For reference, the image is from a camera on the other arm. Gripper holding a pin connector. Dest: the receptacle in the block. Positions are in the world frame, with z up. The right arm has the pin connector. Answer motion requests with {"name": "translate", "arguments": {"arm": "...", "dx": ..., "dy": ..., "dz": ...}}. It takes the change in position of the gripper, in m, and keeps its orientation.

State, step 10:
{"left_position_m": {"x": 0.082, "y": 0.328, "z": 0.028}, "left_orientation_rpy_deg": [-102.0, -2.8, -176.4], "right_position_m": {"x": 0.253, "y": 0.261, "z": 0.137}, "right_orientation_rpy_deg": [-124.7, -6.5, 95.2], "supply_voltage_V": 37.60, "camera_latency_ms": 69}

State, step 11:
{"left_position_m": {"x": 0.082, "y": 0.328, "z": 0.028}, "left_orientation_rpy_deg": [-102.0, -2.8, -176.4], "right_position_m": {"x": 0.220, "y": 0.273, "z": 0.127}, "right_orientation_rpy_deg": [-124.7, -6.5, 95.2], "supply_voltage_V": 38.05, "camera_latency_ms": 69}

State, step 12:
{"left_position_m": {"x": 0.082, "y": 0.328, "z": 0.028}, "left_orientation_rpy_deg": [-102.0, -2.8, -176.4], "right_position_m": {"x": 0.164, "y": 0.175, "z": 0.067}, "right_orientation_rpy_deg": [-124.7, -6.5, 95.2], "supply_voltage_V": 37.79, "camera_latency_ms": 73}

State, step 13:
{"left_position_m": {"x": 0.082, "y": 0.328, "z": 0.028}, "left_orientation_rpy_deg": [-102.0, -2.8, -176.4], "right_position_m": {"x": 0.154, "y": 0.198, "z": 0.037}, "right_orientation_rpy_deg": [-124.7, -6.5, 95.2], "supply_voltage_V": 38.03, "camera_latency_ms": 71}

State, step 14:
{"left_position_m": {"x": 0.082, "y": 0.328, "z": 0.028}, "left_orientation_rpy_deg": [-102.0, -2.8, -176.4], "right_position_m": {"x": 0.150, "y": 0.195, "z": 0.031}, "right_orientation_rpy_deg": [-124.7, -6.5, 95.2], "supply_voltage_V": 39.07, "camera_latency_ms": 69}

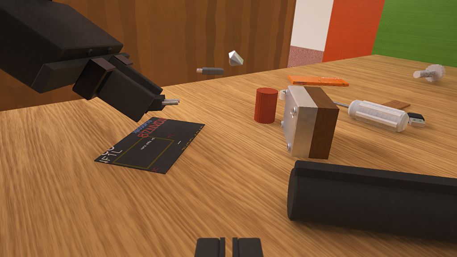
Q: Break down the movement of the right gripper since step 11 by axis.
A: {"x": -0.070, "y": -0.078, "z": -0.096}

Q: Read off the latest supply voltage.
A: 39.07 V

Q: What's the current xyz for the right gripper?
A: {"x": 0.150, "y": 0.195, "z": 0.031}

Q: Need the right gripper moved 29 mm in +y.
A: {"name": "translate", "arguments": {"arm": "right", "dx": 0.000, "dy": 0.029, "dz": 0.000}}
